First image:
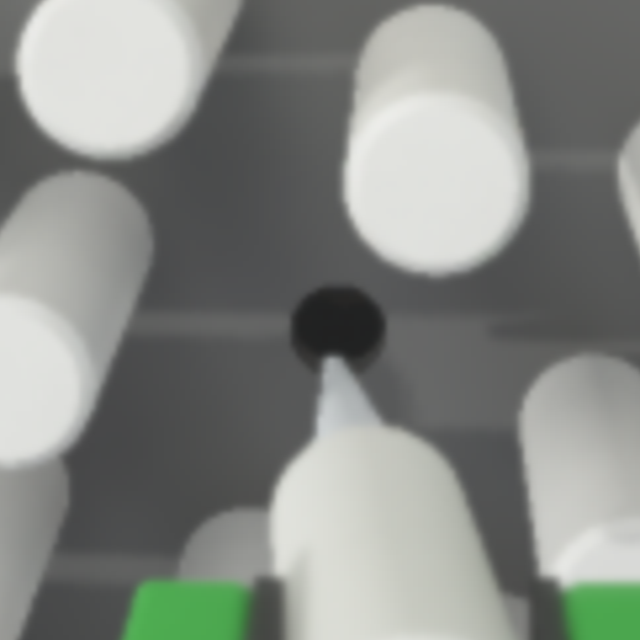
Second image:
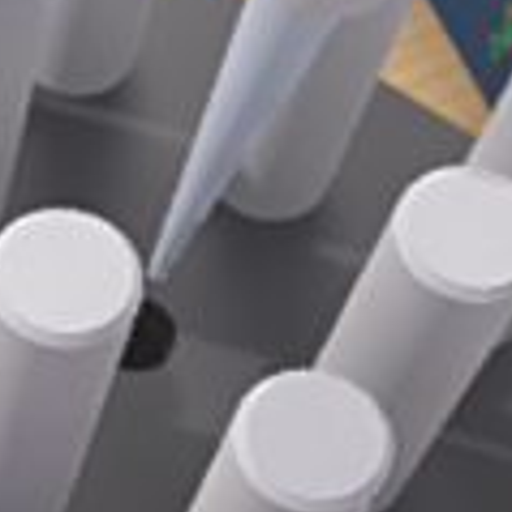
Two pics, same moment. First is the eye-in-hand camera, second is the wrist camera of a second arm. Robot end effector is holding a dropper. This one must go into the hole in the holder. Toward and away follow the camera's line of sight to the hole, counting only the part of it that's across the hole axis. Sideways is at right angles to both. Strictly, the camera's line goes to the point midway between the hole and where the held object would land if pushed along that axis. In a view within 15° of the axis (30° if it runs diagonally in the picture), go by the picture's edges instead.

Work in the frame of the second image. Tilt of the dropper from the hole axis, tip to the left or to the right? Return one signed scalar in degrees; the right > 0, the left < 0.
-4.2
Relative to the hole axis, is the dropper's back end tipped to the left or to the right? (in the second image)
right
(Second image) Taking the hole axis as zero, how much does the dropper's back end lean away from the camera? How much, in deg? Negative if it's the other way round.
4.0
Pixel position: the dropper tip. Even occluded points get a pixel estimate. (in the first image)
(334, 365)
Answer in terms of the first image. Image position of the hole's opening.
(338, 331)
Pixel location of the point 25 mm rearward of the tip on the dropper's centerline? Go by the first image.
(349, 432)
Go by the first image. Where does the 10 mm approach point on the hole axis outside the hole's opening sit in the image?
(335, 360)
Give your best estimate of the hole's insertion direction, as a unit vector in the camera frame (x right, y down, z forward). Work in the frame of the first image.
[0.00, -0.26, 0.97]
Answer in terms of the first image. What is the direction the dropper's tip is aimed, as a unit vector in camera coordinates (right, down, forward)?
[-0.08, -0.20, 0.98]
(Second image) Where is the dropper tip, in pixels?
(156, 274)
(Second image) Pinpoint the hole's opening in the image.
(134, 334)
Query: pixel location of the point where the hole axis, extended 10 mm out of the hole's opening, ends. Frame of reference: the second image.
(151, 287)
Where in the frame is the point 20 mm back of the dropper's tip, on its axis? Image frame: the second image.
(213, 162)
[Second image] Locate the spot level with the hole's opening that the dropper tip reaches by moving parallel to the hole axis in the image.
(134, 332)
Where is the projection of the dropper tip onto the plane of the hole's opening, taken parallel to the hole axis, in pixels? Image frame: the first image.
(338, 329)
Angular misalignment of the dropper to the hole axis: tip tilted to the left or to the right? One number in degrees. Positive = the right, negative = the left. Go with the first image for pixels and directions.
-4.0
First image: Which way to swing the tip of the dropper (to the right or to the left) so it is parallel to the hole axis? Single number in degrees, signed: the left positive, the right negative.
-4.0
